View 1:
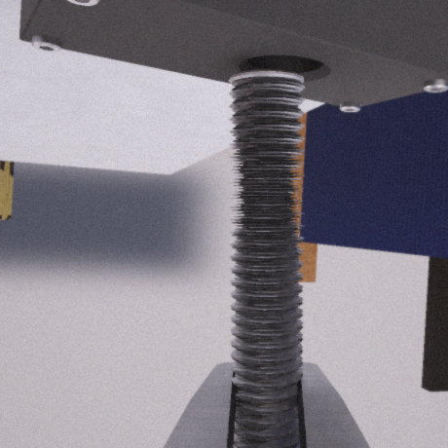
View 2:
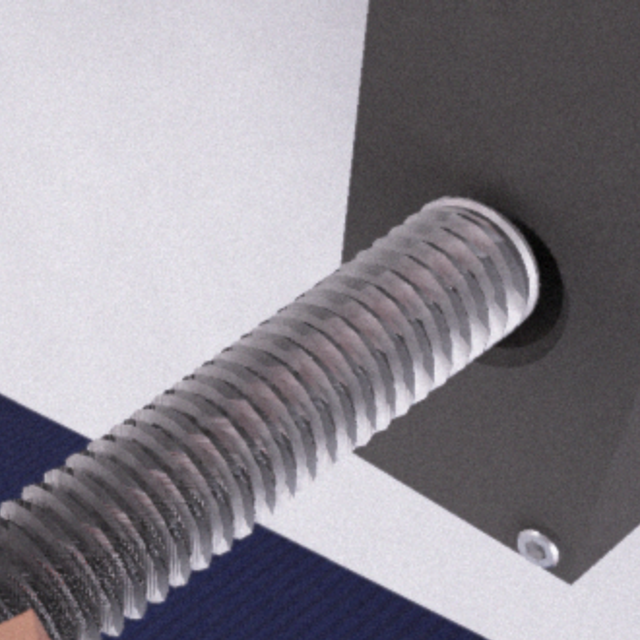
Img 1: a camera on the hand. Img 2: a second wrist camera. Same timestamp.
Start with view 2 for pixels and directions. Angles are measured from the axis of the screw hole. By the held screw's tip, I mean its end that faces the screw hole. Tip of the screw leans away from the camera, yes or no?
No
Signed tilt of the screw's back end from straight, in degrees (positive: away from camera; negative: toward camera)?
+5°
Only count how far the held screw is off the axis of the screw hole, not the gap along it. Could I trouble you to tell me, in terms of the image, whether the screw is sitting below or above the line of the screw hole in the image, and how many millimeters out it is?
Above, 3.1 mm
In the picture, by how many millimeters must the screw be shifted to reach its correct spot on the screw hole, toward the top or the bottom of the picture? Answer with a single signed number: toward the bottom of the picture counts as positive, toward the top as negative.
+3.1 mm
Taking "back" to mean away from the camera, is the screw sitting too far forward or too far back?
too far forward
